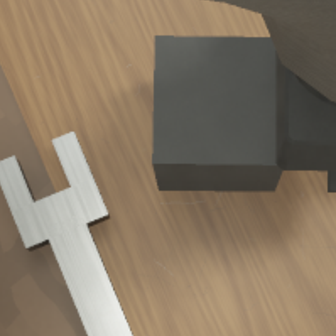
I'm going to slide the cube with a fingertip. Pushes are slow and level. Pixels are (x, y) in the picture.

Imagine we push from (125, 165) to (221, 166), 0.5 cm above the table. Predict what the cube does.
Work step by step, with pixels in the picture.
In the picture, it goes mostly right.
The center of mass is at (218, 118). Projected to the push's height, it's at (217, 131).
The push's line passes below the center of mass.
Pushing right, below the center of mass, turns it counterclockwise.
Answer: It slides, and turns counterclockwise by about 30° (seen from above).
